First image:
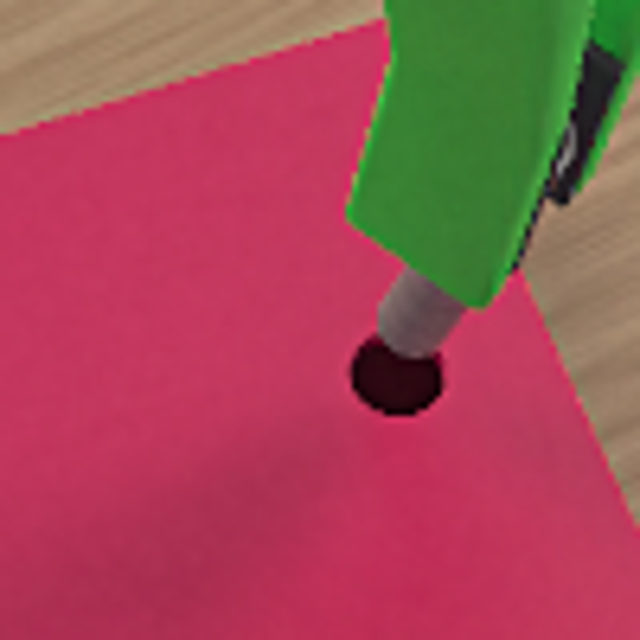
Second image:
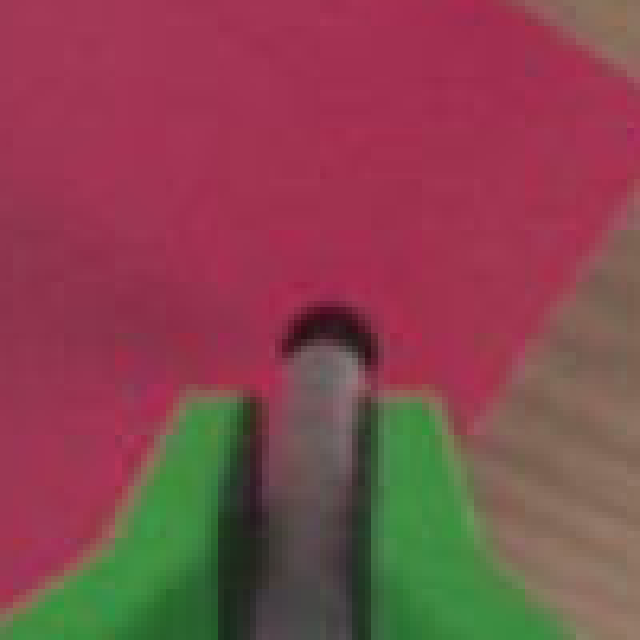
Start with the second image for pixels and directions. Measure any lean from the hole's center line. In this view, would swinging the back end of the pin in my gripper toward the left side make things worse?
No

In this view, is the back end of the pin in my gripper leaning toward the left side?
No

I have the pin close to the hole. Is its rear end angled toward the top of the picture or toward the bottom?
Bottom

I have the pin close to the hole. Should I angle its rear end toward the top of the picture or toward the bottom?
Top

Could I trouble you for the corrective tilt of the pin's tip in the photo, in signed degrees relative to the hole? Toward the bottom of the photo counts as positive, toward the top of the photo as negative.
+11°
